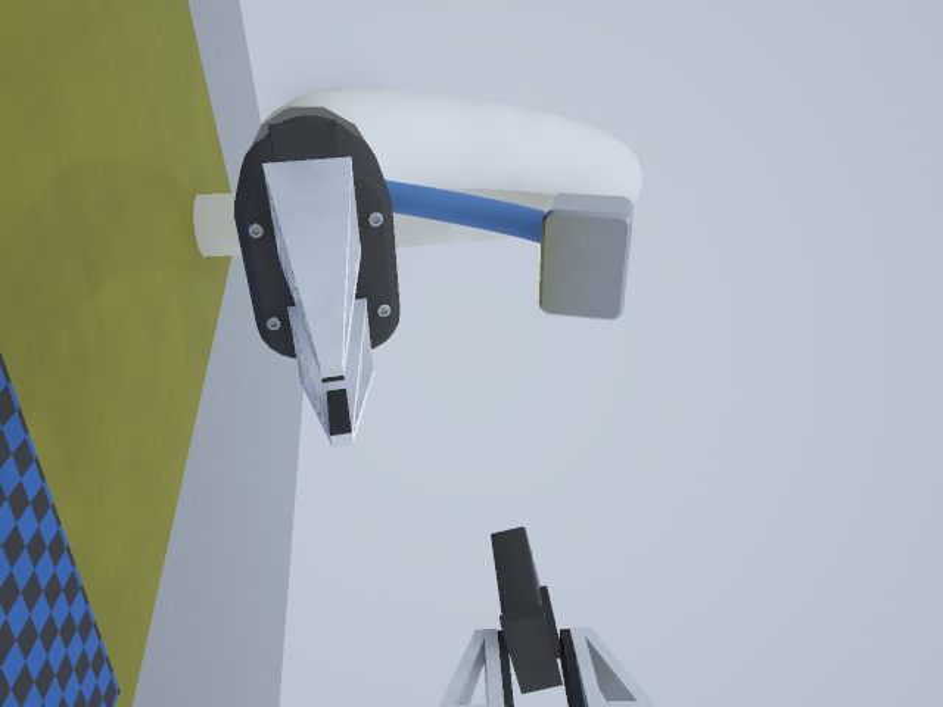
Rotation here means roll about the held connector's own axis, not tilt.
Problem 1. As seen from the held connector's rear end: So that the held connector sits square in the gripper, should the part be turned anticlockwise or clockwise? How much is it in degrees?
clockwise, 13 degrees

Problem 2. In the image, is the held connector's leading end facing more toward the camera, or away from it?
away
